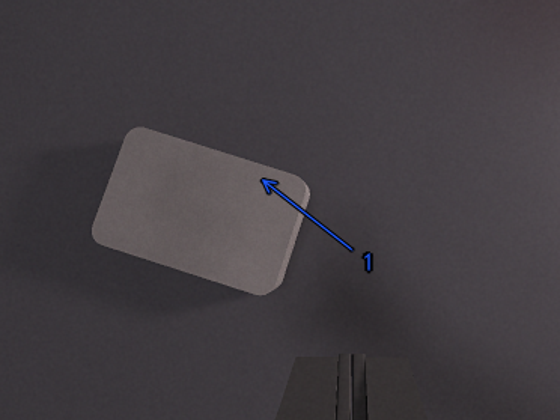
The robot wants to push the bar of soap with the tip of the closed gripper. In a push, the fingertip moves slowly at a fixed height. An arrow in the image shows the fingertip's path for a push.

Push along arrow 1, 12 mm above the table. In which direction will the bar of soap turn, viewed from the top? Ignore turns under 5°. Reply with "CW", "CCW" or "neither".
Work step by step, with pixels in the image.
The push goes from [351, 249] to [263, 180].
In the image, it goes mostly left.
The center of mass is at [206, 211].
The push's line passes above the center of mass.
Pushing left, above the center of mass, turns it counterclockwise.
Answer: CCW
